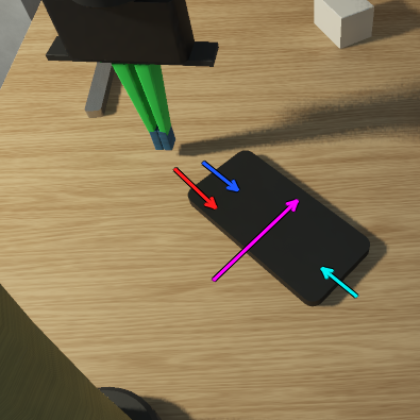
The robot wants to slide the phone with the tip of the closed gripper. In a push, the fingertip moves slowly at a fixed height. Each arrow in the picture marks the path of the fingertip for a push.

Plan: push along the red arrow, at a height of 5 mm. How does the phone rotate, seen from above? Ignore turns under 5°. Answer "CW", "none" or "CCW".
CCW
